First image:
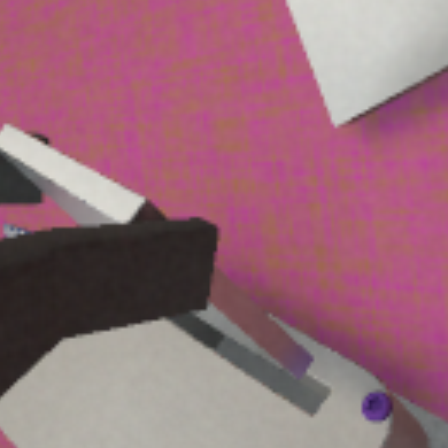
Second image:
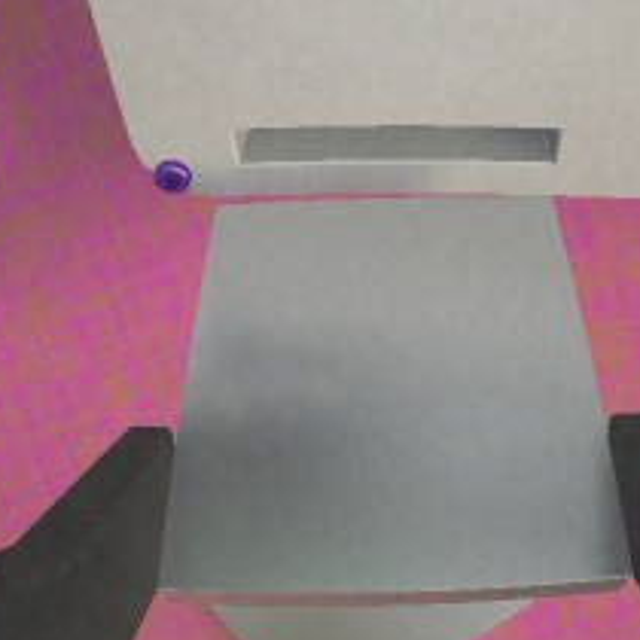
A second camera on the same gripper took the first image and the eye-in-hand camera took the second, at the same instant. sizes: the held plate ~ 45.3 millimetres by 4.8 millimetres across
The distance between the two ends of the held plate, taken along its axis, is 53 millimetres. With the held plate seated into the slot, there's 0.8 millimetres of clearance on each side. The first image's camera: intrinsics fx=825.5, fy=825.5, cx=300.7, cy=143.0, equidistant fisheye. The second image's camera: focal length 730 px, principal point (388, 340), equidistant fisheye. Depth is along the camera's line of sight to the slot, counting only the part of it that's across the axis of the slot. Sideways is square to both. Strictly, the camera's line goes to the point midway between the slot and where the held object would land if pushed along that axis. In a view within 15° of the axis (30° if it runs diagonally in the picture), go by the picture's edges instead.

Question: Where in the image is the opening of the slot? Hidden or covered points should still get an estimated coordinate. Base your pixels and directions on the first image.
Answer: (241, 350)
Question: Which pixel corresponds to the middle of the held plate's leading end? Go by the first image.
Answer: (227, 321)
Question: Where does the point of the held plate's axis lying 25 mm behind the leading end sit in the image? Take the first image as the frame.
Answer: (155, 257)
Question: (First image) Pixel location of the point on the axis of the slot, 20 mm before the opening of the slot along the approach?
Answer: (192, 306)
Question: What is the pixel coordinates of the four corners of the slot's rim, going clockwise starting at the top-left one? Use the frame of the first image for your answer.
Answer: (181, 294), (332, 388), (313, 415), (164, 316)
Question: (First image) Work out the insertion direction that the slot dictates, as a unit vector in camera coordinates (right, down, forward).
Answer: [0.41, 0.60, 0.69]
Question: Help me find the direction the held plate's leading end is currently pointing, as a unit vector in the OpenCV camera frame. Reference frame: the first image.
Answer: [0.44, 0.60, 0.67]
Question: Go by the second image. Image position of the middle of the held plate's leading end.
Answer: (384, 210)
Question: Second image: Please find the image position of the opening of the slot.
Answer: (396, 145)
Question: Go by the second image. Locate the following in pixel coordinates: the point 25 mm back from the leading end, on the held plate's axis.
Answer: (389, 361)
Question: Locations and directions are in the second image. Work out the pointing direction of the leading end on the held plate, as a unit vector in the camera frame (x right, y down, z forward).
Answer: [-0.02, -0.80, 0.60]
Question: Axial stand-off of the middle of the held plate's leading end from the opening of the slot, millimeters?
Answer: 11.2 mm
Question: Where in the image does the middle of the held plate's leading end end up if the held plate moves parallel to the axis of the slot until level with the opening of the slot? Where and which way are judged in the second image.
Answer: (385, 157)
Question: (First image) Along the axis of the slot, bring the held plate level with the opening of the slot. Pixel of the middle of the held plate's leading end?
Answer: (252, 345)
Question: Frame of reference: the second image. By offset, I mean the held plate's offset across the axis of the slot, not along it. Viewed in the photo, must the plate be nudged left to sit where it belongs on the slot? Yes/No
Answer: No
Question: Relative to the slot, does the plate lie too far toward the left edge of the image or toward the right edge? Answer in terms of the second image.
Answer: It lies too far toward the left edge.
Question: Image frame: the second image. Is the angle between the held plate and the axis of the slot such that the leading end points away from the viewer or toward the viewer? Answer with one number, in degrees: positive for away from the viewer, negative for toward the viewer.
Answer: 1.1
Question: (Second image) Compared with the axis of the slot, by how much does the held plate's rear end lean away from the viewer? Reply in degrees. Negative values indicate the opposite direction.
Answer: -1.1
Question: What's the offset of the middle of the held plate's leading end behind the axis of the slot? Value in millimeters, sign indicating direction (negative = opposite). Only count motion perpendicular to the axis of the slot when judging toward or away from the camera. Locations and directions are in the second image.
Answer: 2.3
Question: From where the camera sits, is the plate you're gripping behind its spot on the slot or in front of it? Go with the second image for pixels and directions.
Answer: Behind
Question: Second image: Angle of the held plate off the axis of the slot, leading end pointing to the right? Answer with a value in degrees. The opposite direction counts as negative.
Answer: -1.8
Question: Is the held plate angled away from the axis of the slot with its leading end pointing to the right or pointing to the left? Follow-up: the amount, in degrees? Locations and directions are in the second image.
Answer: 1.8° left
